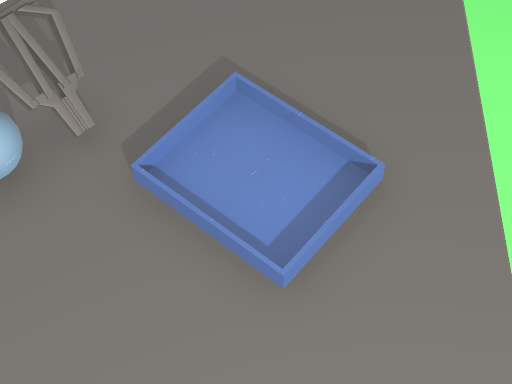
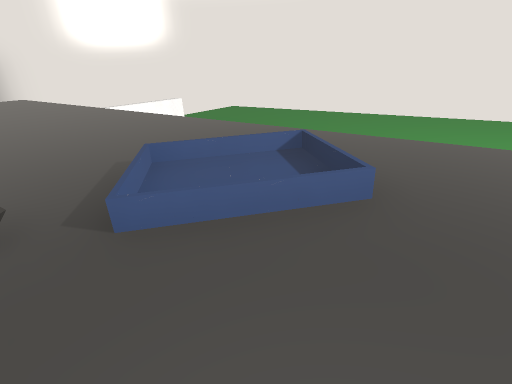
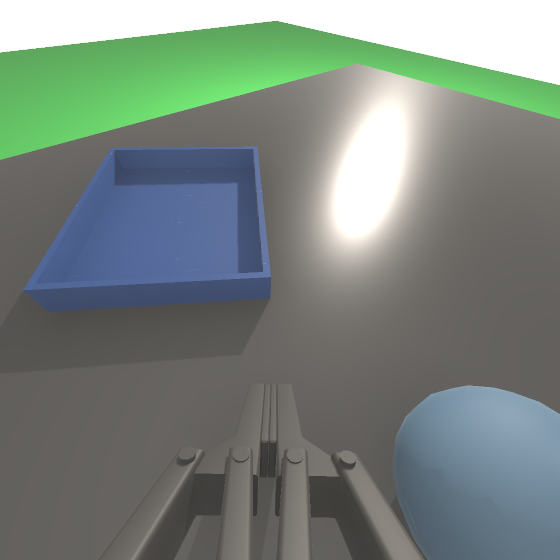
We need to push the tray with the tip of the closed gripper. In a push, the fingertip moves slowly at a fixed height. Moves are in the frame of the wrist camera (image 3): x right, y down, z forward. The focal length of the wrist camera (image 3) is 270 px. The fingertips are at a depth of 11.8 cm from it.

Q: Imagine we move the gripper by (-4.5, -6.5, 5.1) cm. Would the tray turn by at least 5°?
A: No
